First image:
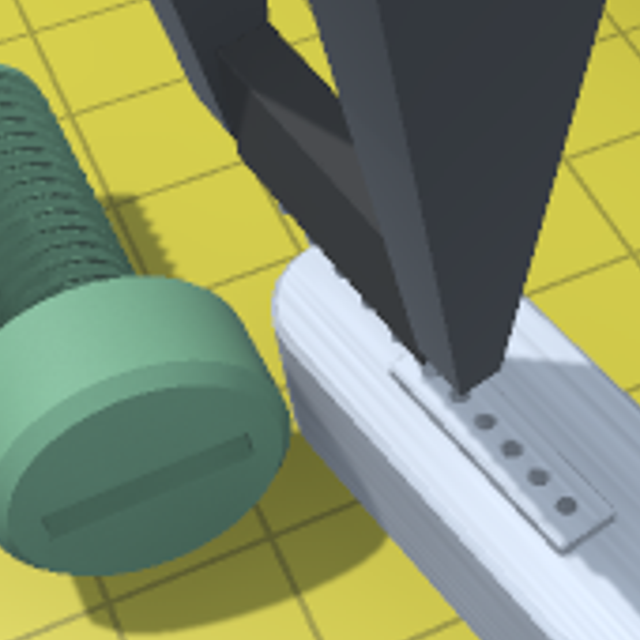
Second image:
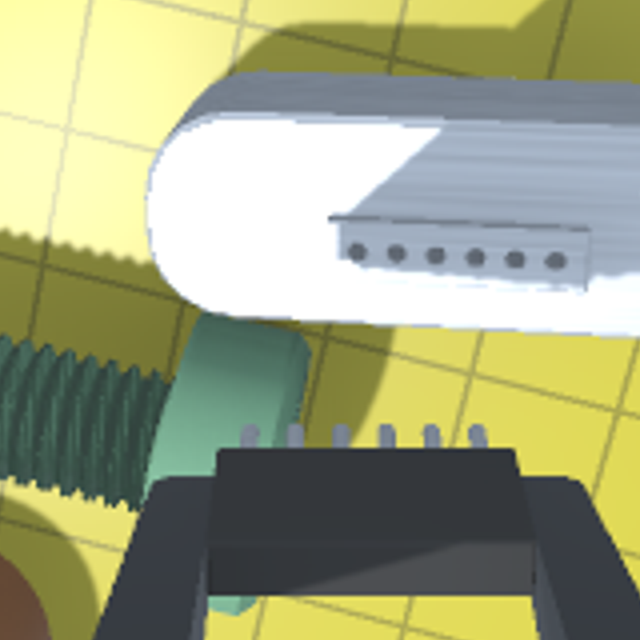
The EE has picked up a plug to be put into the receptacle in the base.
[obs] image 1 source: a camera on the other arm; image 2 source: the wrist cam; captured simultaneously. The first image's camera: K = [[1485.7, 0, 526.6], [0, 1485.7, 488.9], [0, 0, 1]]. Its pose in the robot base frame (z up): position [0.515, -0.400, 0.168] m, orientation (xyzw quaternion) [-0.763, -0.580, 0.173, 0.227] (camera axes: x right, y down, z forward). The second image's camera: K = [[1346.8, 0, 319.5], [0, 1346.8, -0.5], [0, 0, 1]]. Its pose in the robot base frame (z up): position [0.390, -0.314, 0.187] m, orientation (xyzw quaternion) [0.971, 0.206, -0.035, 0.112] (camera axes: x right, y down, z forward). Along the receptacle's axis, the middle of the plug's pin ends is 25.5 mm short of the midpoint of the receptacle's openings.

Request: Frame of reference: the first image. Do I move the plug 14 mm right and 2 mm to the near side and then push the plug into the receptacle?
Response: Not yet. Tilt the plug's tail end 7° to the far side, pivoting on its leading end. Then make that move, and push it straight in.
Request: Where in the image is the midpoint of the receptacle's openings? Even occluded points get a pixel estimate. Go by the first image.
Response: (498, 433)
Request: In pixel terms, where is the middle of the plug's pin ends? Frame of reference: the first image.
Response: (357, 286)
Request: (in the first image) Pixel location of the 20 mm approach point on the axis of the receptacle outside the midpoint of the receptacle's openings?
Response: (495, 326)
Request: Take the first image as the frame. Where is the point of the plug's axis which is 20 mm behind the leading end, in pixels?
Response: (342, 164)
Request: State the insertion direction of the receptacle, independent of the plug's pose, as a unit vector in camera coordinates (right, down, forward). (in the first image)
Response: [0.00, 0.55, 0.84]
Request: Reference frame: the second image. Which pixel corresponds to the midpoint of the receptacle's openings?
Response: (455, 257)
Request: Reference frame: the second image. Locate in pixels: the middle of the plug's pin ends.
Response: (363, 431)
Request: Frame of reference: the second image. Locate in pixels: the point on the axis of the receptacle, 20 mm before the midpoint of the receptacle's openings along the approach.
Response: (453, 326)
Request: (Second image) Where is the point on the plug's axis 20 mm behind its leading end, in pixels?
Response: (369, 546)
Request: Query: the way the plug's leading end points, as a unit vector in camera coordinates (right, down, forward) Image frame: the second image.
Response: [0.00, -0.26, 0.97]
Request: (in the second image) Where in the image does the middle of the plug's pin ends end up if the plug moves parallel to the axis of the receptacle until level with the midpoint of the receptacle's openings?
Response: (379, 331)
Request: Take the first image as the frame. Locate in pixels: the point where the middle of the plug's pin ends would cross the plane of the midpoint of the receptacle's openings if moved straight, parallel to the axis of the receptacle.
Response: (378, 427)
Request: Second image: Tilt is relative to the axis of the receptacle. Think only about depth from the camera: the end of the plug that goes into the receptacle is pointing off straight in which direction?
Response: Toward the camera
